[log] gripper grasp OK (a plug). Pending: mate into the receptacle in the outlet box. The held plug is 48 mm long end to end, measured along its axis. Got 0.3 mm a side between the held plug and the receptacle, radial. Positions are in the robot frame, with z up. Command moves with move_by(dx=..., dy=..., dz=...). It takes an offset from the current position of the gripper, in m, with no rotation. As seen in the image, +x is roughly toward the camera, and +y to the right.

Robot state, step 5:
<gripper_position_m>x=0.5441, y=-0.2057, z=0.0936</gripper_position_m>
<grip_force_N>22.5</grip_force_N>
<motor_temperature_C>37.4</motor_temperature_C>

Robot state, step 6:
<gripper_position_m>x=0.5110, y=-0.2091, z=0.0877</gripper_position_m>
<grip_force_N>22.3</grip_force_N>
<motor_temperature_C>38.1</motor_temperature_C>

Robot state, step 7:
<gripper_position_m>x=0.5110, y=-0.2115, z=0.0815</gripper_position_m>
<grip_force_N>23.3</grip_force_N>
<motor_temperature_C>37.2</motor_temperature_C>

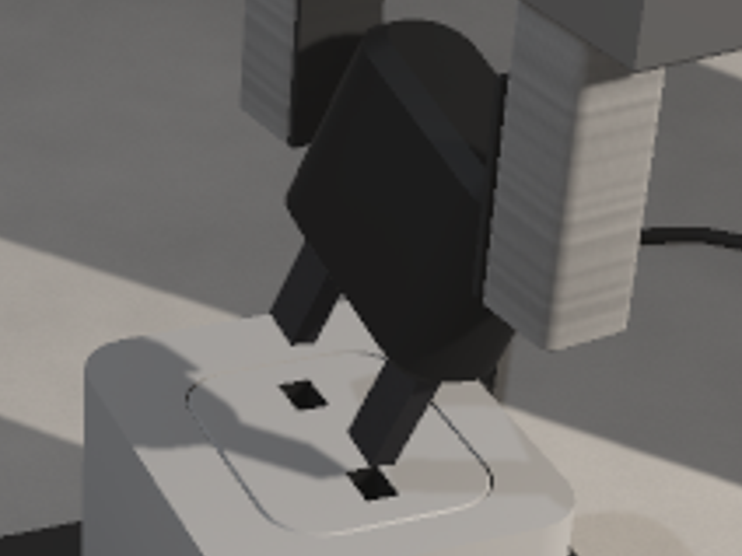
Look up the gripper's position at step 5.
x=0.5441, y=-0.2057, z=0.0936

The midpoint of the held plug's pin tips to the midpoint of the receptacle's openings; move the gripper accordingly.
move_by(dx=0.0005, dy=0.0014, dz=-0.0072)
